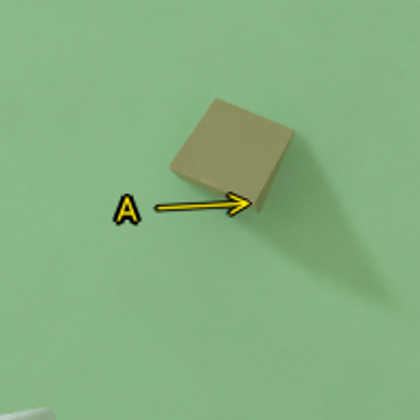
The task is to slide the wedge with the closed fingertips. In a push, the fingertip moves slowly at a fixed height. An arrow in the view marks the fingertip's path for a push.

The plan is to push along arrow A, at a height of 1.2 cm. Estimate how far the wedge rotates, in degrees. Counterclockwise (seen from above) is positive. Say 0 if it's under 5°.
18
